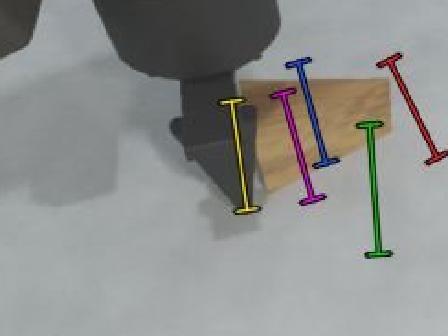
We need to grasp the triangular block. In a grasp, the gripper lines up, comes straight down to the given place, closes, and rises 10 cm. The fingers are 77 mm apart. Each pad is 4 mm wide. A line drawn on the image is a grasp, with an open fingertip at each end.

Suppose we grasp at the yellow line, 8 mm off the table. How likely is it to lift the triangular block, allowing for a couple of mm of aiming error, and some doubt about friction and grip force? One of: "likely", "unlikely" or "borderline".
unlikely
